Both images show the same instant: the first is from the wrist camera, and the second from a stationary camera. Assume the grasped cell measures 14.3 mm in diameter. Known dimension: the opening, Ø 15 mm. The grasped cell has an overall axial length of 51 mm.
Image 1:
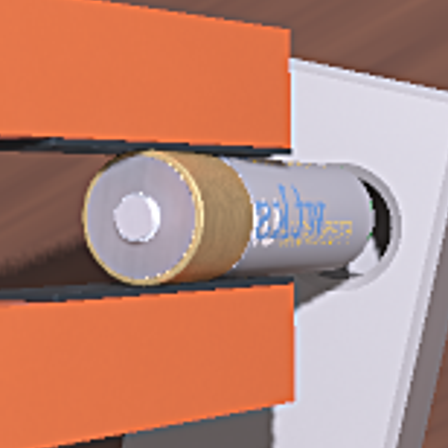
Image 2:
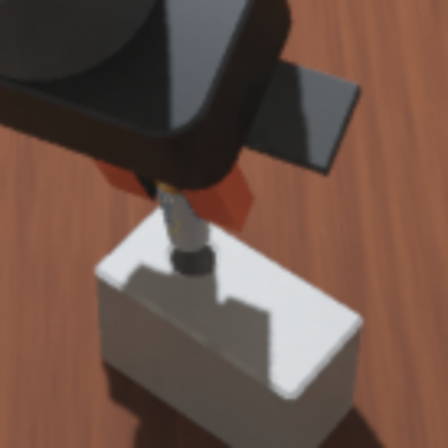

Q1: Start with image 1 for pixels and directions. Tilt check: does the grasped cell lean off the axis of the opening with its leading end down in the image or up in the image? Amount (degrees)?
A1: 0°

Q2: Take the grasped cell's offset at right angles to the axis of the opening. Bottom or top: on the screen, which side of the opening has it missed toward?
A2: top

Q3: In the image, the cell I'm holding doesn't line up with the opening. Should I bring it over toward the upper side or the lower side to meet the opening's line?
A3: lower
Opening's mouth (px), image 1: [337, 227]
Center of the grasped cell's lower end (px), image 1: [325, 217]
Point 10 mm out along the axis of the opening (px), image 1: [325, 228]
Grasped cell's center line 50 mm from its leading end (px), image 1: [140, 217]
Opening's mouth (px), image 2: [193, 255]
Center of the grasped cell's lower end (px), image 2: [189, 232]
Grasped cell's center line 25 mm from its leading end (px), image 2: [181, 194]
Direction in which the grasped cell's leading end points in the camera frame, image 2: [0.09, 0.58, 0.81]
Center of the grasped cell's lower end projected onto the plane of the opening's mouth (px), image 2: [189, 253]
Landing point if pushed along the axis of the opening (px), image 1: [338, 217]
